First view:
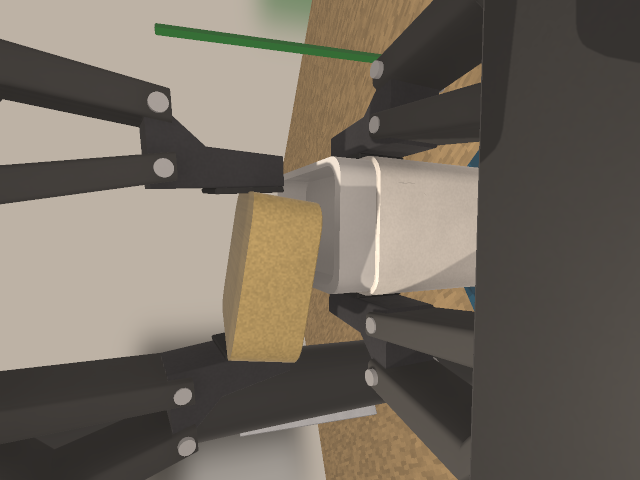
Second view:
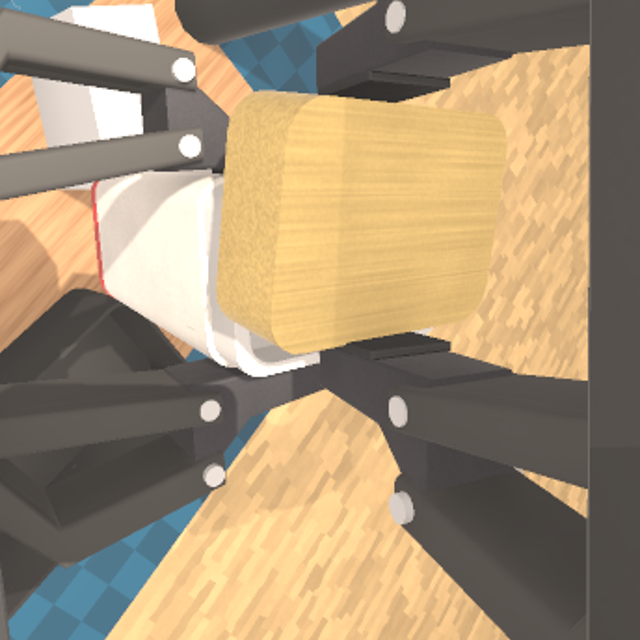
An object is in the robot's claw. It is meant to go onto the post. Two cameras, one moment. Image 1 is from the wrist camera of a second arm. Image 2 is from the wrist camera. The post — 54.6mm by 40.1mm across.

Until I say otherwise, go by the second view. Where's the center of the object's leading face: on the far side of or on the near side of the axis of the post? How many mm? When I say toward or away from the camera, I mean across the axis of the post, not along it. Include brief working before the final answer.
The second view: leading end at [342, 208], post at [344, 267]
The first view: leading end at [288, 267], post at [302, 225]
Let g be the gap along the axis, d the offset away from the second view's camera, and s the offset downward in the second view
s ≈ -12.4 mm
In the second view it looks -3.3 mm out along the axis: 0.57 g + 0.82 d + 0.06 s = -3.3
In the first view it looks 4.4 mm out along the axis: 0.93 g + 0.37 d - 0.1 s = 4.4
Solving: g = 6.4 mm, d = -7.6 mm
Final answer: Near side, 7.6 mm

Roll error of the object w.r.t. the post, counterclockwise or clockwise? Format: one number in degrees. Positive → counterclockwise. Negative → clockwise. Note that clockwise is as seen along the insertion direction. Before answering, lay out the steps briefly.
Across its leading end, its midline runs from [331, 309] to [353, 99]
Matched to the post, that would run from [338, 308] to [346, 99]
So it's rolled about 5° clockwise
Final answer: -5

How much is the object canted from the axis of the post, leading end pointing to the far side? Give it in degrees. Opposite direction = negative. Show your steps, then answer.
Leading end at [342, 208]
10 mm back along its center line: [376, 217]
If it were straight, that would be at [370, 211]
The difference has a component of 6.6 px to the far side
At about 4.13 px/mm, that's 6.6 / 4.13 = 1.6 mm
Its tail end leans asin(1.6 / 10) = 9° that way, so its leading end points to the near side
Final answer: -9

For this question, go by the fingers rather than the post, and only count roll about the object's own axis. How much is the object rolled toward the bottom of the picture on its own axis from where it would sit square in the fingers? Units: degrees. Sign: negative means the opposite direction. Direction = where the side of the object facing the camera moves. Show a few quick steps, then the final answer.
Across its leading end, its midline runs from [331, 309] to [353, 99]
Square in the fingers, that would run from [329, 310] to [355, 100]
So it's rolled about 1° toward the bottom of the picture
Final answer: 1

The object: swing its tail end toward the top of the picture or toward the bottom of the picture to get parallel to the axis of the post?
Up
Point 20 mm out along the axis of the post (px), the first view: [244, 224]
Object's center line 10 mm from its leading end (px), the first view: [258, 264]
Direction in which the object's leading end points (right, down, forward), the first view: [0.94, 0.13, 0.31]
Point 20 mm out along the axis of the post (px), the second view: [401, 281]
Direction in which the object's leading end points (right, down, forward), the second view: [-0.64, -0.22, 0.74]
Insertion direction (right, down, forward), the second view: [-0.53, -0.10, 0.84]
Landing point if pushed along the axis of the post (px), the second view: [325, 206]
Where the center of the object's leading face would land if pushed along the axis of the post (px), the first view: [306, 267]

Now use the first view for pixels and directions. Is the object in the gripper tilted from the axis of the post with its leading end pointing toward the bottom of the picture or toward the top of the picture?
Down

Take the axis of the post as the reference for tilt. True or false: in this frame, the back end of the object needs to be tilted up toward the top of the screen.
False

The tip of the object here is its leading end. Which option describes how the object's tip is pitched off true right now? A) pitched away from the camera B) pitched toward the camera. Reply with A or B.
B

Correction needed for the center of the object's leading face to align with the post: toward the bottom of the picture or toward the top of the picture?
Up
